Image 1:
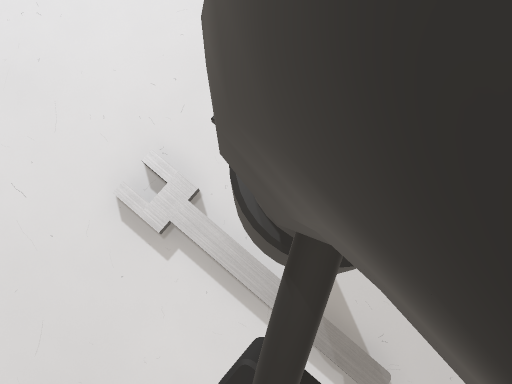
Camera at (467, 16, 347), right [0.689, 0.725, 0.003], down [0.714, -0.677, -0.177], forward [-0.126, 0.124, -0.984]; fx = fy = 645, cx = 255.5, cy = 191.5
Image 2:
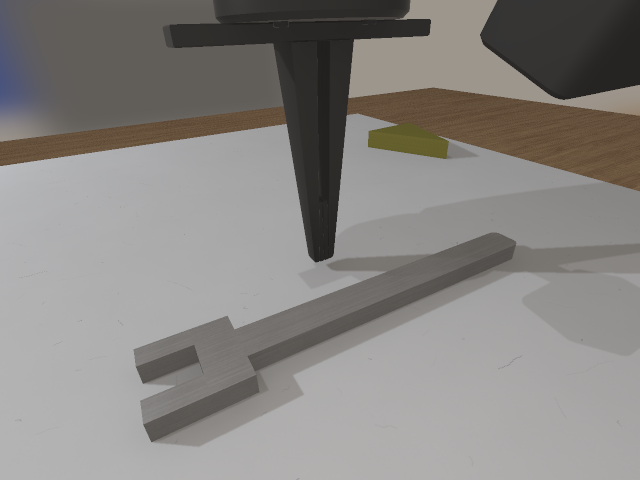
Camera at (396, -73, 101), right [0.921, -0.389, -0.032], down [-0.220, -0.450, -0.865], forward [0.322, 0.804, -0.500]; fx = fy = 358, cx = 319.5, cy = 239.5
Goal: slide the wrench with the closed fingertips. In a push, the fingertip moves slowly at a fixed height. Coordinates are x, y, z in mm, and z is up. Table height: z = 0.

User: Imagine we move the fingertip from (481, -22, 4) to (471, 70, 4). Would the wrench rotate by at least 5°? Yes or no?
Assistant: Yes
